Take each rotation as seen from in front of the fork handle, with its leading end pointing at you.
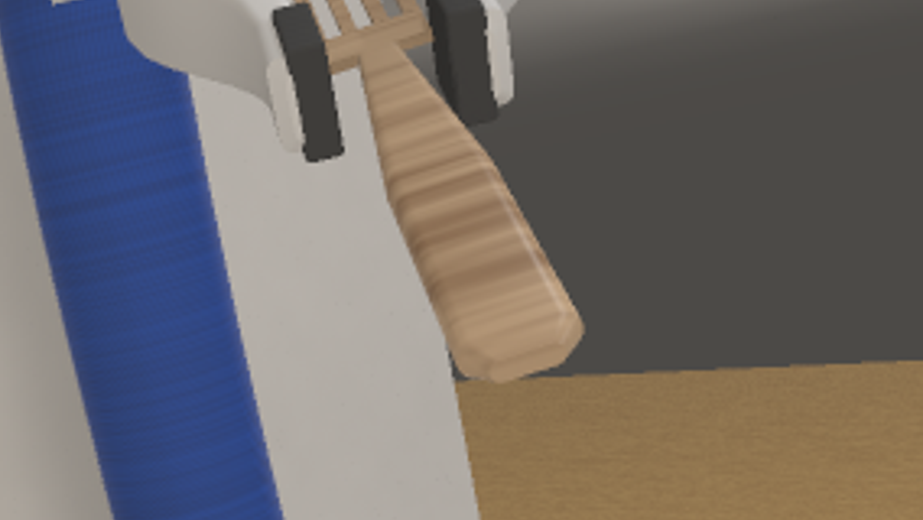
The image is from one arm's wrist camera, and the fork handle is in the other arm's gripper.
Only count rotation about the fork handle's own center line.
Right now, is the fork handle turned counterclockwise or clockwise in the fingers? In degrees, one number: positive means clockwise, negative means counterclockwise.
-5
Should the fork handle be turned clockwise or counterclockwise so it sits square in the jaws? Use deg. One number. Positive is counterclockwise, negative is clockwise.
-5
